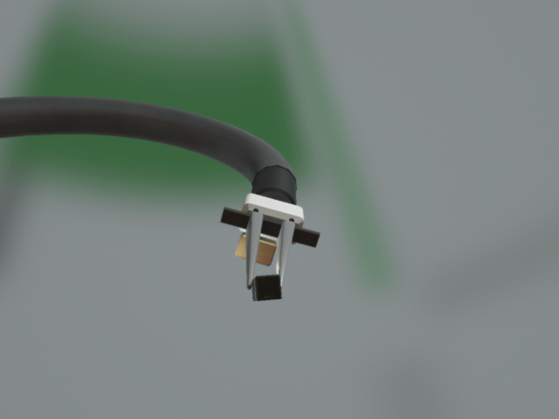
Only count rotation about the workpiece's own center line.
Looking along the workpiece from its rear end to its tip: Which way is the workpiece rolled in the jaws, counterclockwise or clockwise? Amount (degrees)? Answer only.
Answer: clockwise, 19°

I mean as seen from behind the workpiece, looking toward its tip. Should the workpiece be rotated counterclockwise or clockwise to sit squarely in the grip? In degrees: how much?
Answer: counterclockwise, 19°

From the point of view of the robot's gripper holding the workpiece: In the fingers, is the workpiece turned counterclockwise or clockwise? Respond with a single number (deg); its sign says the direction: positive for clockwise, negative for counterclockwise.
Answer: 19

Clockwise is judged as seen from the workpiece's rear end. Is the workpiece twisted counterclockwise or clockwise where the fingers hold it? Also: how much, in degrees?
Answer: clockwise, 19°
